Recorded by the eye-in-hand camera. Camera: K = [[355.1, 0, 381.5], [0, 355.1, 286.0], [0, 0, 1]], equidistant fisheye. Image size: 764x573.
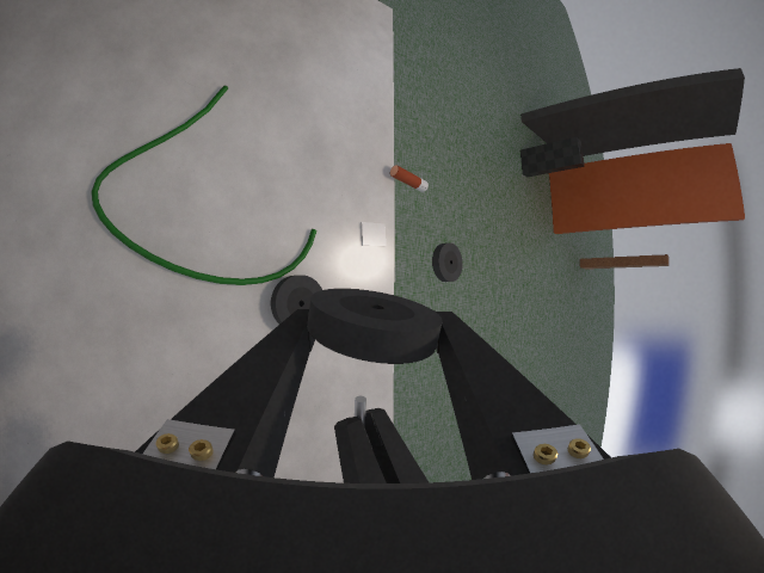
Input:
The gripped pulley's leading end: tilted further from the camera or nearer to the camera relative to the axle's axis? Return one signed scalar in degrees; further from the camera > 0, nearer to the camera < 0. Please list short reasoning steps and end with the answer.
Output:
If it were straight, the gripped pulley would be seen about 65° from end-on
It's seen about 70° from end-on
Its back end leans 70 - 65 = 5° further from the camera, so its leading end points nearer to the camera
So: -5
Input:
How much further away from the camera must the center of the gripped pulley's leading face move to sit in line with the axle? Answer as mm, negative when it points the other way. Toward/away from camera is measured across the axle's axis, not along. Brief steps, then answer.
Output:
Leading end at (371, 335), axle at (360, 399)
Gap along the axis ≈ 30.3 mm
Pushed straight on, it lands at (367, 401)
Its miss has a component of 1.8 px nearer to the camera
Scale that way ≈ 1.36 px/mm
Offset = 1.8 / 1.36 = 1.3 mm
So: 1.3
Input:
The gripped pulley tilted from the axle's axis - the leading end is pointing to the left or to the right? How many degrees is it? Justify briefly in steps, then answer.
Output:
Leading end at (371, 335)
10 mm back along its center line: (376, 310)
If it were straight, that would be at (373, 311)
The difference has a component of 2.9 px to the right
At about 2.71 px/mm, that's 2.9 / 2.71 = 1.1 mm
Its back end leans asin(1.1 / 10) = 6° that way, so its leading end points to the left
So: left, 6 deg
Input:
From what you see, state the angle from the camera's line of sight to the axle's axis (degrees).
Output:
55 deg
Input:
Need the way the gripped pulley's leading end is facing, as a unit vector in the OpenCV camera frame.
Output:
[-0.18, 0.96, 0.21]
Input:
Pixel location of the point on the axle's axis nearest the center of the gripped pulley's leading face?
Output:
(364, 333)
